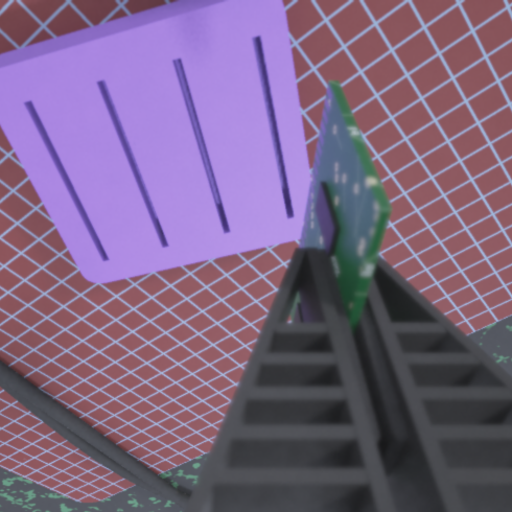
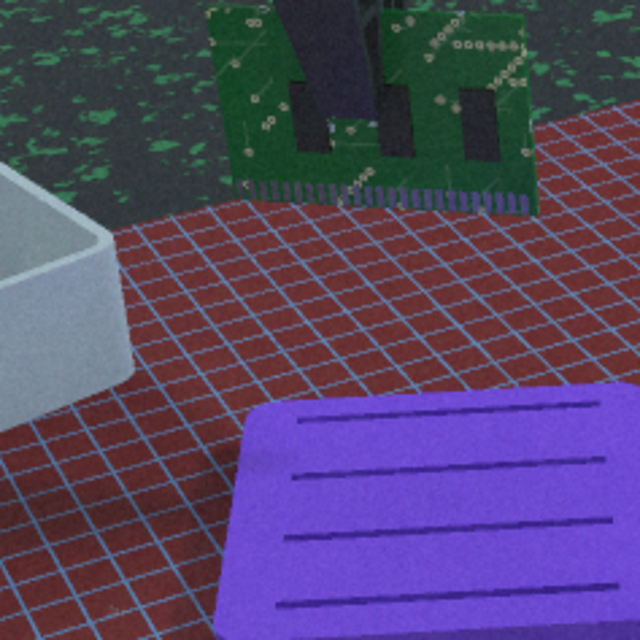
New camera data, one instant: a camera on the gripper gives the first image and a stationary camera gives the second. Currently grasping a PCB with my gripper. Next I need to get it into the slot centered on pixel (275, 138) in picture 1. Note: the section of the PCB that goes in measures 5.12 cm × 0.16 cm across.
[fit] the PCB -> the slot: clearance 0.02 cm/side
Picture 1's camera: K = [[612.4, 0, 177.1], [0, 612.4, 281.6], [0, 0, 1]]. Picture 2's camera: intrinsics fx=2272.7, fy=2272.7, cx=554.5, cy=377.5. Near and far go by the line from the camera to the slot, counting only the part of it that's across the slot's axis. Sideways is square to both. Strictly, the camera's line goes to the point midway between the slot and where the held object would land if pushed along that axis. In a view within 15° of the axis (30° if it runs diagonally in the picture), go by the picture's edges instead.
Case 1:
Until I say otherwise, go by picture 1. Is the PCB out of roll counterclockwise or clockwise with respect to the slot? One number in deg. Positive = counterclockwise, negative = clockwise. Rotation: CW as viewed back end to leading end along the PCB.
-16
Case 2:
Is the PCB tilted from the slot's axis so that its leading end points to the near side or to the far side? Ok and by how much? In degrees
1° to the far side
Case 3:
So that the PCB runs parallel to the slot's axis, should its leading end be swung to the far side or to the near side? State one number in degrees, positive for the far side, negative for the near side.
-1
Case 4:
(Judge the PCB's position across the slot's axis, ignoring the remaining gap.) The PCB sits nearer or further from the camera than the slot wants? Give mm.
Nearer, 7.5 mm.
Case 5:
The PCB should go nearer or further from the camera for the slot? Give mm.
Further, 7.5 mm.
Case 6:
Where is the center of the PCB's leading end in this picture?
(309, 209)
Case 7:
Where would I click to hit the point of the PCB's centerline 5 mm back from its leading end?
(313, 226)
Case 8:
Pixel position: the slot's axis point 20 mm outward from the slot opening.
(288, 187)
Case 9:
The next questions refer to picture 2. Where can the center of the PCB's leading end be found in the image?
(385, 206)
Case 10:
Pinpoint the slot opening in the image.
(449, 412)
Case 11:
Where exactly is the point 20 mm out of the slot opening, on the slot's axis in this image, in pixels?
(440, 308)
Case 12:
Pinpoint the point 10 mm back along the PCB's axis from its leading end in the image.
(378, 150)
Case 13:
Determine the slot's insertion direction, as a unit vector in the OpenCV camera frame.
[0.04, 0.86, 0.51]
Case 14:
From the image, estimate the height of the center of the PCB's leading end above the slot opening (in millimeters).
38.2
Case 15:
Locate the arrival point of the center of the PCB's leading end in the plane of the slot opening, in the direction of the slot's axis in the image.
(403, 408)
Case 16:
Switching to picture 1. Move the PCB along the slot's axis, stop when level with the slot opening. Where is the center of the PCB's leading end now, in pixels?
(279, 107)
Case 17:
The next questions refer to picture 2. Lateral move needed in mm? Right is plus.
7.6 mm
